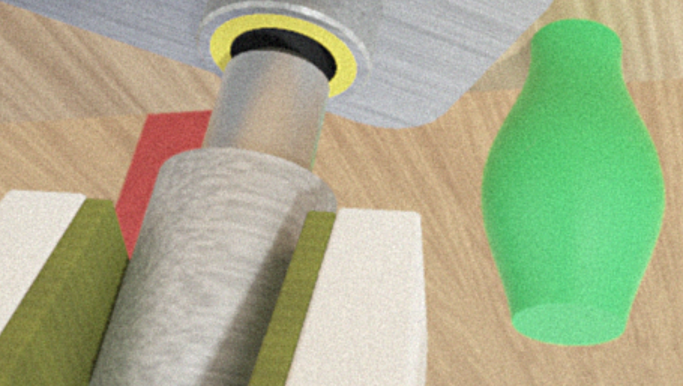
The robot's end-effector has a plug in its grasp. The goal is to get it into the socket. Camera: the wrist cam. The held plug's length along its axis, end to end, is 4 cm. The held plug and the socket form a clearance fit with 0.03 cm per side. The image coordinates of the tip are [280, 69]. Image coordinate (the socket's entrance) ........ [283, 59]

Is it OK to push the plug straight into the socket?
Yes. It's lined up and straight, so guide it straight in.
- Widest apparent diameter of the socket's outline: 110 px
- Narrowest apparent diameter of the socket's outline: 60 px
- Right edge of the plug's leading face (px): [316, 77]
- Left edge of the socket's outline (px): [229, 46]
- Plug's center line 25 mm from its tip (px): [218, 310]
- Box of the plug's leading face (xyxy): [244, 47, 317, 89]
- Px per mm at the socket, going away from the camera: 5.5
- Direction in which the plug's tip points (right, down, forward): [0.07, -0.79, 0.61]
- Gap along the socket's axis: 1 mm
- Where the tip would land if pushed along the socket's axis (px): [283, 60]
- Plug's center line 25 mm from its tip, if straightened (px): [218, 310]
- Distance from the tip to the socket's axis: 0 mm
